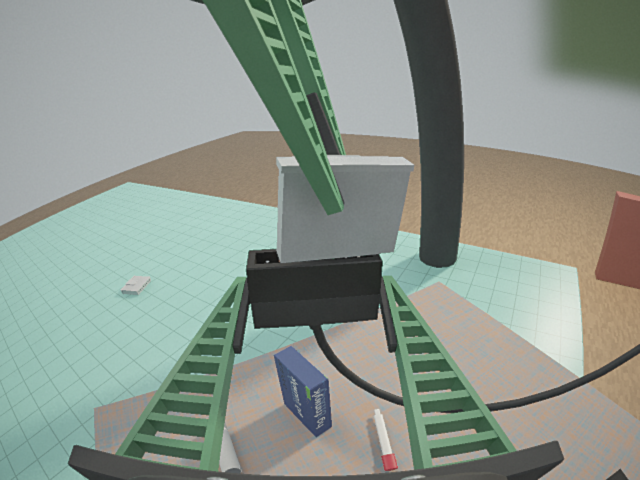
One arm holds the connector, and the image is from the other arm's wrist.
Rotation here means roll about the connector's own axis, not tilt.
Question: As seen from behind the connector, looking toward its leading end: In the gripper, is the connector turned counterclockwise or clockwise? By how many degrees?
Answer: Counterclockwise, 29°
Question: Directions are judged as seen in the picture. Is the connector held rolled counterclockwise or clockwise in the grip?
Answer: Counterclockwise
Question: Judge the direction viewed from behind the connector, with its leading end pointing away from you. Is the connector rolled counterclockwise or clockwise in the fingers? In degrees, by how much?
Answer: Counterclockwise, 29°
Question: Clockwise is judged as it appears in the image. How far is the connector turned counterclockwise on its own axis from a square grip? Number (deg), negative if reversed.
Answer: 29
